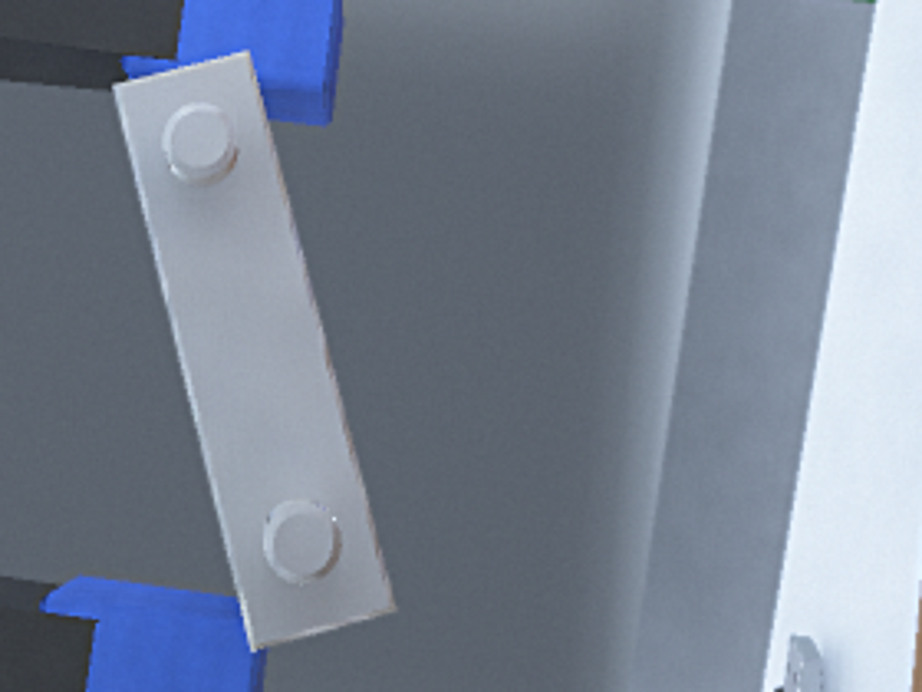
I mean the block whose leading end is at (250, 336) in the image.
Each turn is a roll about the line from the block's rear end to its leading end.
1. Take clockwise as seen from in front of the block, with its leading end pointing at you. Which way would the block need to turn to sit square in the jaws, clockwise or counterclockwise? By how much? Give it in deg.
22 deg clockwise
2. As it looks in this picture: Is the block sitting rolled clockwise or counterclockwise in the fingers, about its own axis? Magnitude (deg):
22 deg counterclockwise
